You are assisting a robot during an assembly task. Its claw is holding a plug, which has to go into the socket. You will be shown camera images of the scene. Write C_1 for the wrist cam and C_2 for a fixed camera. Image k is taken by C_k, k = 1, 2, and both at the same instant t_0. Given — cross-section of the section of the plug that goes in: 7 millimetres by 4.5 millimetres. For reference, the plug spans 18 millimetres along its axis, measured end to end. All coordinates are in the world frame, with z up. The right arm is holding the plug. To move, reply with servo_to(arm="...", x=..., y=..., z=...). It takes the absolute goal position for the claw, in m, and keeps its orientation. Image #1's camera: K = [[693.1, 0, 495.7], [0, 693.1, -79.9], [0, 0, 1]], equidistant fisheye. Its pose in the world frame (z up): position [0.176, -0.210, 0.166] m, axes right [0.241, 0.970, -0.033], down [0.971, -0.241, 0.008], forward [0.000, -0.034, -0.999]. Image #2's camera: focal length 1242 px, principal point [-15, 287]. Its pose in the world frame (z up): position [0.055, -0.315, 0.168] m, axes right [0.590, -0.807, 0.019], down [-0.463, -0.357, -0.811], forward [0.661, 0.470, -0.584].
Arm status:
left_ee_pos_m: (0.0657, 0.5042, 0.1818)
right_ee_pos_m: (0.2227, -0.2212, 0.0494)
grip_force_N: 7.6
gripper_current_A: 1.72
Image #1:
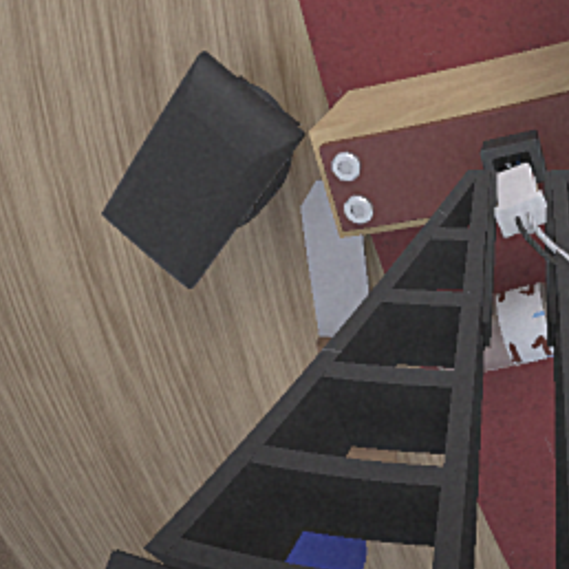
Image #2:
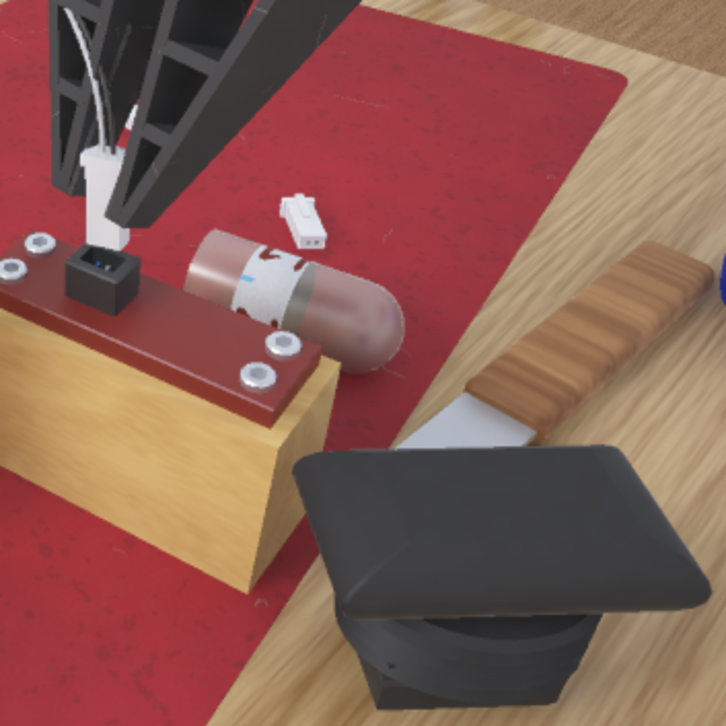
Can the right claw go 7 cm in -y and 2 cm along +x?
servo_to(arm="right", x=0.2427, y=-0.2912, z=0.0494)
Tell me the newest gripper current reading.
1.72 A
